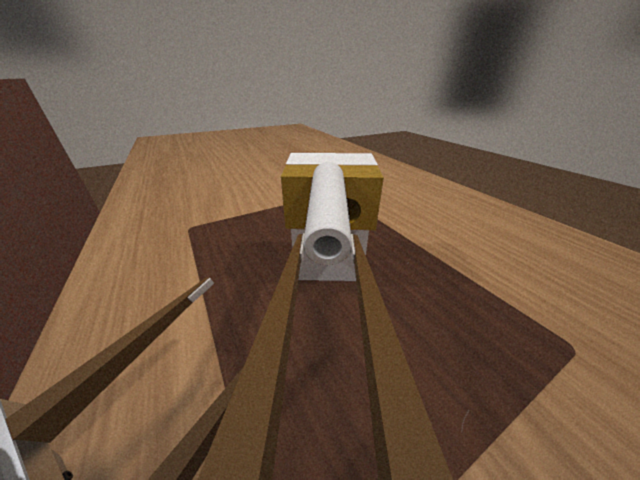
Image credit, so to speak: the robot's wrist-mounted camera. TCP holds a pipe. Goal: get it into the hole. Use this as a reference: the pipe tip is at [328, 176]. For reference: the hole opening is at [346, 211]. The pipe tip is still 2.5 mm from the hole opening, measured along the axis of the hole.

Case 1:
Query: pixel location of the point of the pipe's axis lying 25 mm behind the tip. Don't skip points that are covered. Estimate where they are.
[328, 190]

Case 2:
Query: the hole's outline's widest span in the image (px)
29

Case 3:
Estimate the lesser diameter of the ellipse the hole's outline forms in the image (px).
25

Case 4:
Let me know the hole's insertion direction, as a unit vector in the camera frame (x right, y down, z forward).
[0.03, -0.56, 0.83]

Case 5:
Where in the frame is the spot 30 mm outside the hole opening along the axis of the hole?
[349, 230]

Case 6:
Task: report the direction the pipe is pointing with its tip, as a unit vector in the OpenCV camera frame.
[0.03, -0.58, 0.82]

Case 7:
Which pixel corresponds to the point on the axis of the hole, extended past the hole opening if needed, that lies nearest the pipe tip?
[346, 212]

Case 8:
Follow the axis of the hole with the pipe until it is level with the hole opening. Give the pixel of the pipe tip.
[328, 175]

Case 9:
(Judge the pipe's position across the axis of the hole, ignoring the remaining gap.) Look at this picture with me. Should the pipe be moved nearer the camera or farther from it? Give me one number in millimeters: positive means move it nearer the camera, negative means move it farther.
-32.4 mm

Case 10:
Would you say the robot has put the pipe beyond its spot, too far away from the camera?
No
